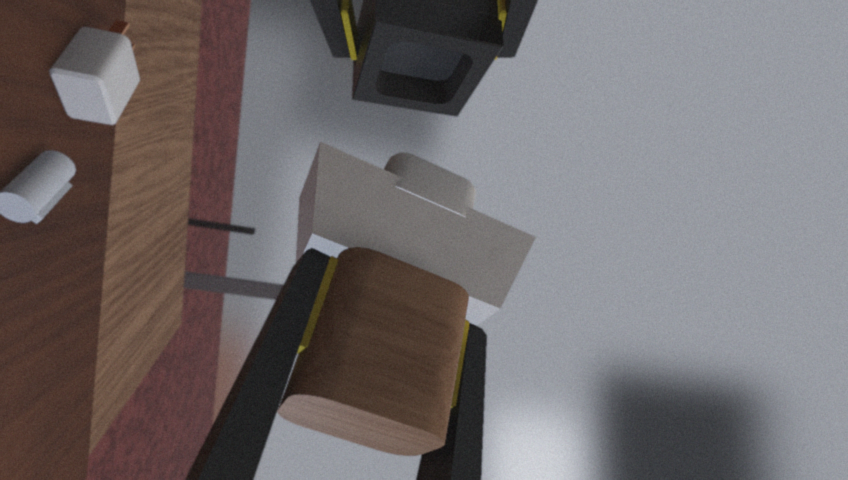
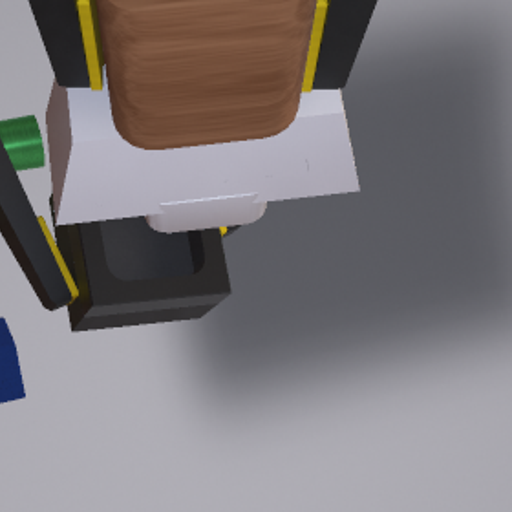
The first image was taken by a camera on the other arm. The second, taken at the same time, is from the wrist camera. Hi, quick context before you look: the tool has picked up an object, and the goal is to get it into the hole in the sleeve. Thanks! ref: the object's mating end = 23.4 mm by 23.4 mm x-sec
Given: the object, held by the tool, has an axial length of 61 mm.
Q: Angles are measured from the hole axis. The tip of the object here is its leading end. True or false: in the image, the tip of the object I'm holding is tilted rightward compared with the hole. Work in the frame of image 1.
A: True
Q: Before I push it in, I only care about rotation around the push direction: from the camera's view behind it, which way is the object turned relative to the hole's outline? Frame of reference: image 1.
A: Clockwise
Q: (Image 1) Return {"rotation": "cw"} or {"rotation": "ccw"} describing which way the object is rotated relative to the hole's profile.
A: {"rotation": "cw"}
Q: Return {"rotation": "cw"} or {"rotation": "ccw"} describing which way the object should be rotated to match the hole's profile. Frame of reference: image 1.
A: {"rotation": "ccw"}
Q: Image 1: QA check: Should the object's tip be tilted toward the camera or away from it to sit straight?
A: The tip should be tilted 16° toward the camera.
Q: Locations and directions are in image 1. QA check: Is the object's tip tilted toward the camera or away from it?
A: The tip is tilted 16° away from the camera.
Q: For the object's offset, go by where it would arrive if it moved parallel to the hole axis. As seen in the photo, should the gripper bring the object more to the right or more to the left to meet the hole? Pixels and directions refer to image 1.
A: It should bring it more to the right.
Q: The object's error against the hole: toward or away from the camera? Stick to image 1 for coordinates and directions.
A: Away
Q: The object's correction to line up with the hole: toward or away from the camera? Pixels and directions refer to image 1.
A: Toward
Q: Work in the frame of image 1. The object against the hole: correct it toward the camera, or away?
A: toward the camera
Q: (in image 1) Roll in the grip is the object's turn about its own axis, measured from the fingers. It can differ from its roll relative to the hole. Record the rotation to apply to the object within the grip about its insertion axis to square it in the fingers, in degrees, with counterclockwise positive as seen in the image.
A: -8°
